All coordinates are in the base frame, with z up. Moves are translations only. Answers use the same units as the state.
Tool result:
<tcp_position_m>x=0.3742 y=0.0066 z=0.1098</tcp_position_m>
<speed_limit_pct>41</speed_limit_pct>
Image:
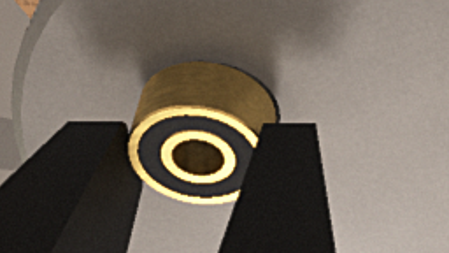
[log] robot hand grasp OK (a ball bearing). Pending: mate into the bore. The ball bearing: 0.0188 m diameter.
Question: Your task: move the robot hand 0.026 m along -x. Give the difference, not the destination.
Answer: x=-0.0260 y=0.0000 z=0.0000
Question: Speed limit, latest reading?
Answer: 41%
